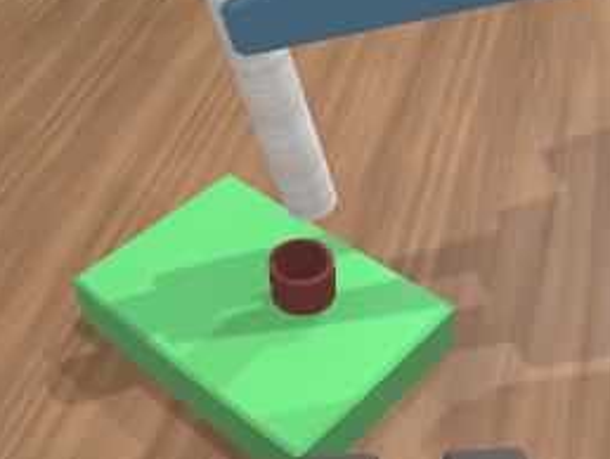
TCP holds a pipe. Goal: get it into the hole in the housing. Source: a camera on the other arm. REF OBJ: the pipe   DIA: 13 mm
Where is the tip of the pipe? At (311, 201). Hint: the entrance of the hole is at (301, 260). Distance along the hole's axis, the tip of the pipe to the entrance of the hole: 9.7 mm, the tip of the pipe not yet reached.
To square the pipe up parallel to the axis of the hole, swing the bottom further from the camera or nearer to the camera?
Nearer

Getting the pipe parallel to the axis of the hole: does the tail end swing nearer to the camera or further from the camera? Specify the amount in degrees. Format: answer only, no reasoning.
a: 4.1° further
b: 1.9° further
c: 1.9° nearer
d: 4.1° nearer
a
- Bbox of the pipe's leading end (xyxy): [286, 183, 336, 221]
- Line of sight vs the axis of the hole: 44.3°

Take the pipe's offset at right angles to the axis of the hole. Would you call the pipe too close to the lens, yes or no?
No

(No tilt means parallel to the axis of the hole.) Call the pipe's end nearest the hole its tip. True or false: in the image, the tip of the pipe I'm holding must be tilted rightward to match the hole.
False

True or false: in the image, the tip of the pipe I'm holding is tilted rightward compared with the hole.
True
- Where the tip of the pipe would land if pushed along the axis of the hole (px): (313, 229)
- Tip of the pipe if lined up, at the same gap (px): (299, 232)
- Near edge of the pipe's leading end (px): (313, 220)
